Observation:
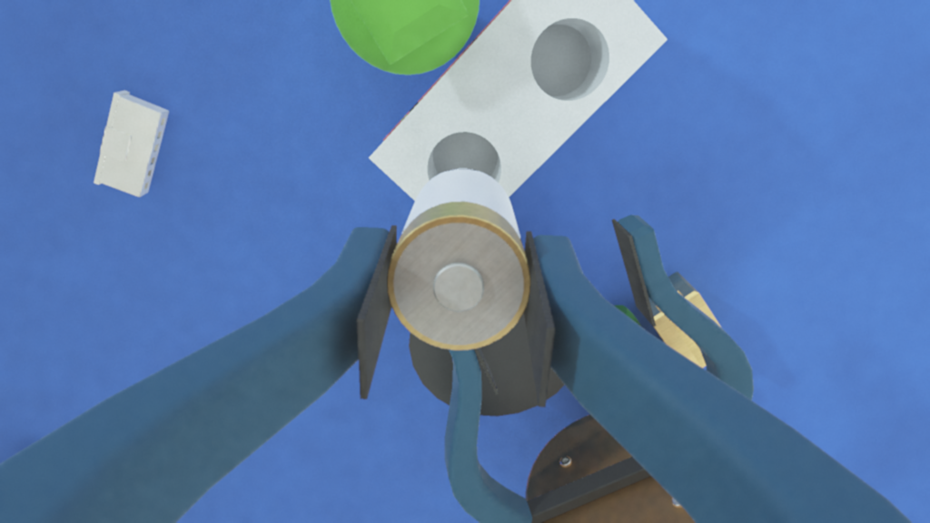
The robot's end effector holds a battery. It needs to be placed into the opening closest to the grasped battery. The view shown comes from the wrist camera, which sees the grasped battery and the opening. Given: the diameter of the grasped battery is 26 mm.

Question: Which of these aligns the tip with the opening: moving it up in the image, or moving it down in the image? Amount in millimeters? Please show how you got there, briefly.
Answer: Tip at (462, 218), opening at (464, 169)
Gap along the axis ≈ 60.9 mm
Pushed straight in, it lands at (465, 176)
Its miss has a component of 7.0 px down in the image
Scale that way ≈ 2.8 px/mm
Offset = 7.0 / 2.8 = 2.5 mm
So: 2.5 mm up
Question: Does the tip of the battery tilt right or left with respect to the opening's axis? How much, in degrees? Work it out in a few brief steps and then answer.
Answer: Tip at (462, 218)
50 mm back along its center line: (458, 286)
If it were straight, that would be at (458, 286)
The difference has a component of 0.0 px left
At about 5.57 px/mm, that's 0.0 / 5.57 = 0.0 mm
Its tail end leans asin(0.0 / 50) = 0° that way
So: 0 deg
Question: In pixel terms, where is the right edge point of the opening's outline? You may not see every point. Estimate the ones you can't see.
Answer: (501, 169)
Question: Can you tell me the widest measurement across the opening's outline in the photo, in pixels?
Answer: 74
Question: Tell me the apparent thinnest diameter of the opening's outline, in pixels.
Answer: 73
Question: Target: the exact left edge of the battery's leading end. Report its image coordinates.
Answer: (412, 218)
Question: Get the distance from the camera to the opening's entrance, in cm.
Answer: 21.4 cm
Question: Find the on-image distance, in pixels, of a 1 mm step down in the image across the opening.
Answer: 2.8
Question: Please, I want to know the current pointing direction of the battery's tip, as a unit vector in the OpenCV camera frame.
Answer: [0.01, -0.31, 0.95]
